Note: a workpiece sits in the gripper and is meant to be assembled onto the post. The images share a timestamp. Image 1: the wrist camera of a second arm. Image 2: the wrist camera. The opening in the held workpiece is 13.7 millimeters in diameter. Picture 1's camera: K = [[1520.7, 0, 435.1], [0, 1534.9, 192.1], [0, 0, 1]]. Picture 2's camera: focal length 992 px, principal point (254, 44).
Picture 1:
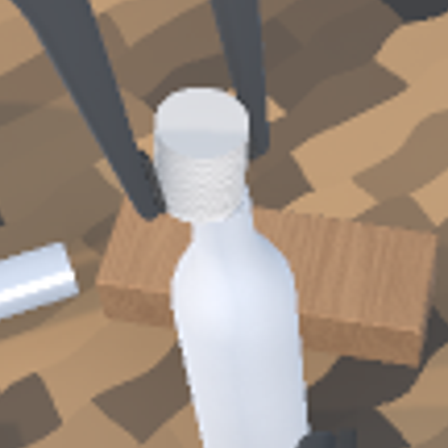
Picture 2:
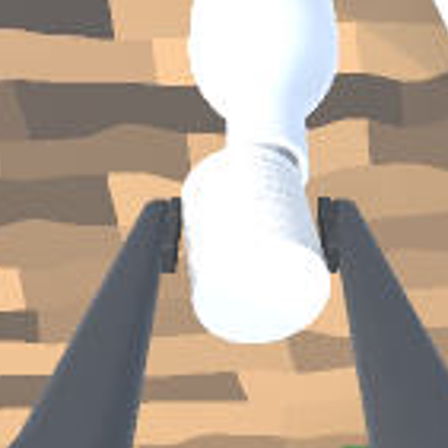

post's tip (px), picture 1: (218, 195)
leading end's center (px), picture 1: (199, 188)
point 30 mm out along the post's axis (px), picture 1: (204, 106)
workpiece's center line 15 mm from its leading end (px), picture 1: (201, 141)
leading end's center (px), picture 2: (241, 195)
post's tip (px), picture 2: (267, 172)
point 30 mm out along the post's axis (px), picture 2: (271, 310)
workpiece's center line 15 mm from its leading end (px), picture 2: (256, 263)
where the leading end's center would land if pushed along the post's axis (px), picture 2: (242, 172)
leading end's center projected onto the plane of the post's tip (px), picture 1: (202, 204)

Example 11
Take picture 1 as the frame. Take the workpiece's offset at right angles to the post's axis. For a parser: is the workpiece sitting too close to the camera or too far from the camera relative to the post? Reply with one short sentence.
It is too close to the camera.

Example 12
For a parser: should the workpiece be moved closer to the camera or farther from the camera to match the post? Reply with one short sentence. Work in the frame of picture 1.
It should be moved farther from the camera.

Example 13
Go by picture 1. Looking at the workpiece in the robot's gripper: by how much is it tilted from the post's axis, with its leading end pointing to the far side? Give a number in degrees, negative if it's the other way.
-2

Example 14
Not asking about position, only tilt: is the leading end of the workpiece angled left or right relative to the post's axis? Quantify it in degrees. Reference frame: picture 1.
left, 8°

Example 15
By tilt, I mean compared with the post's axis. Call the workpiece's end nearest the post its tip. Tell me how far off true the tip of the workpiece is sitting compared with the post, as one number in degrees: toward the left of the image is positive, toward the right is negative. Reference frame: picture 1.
8°
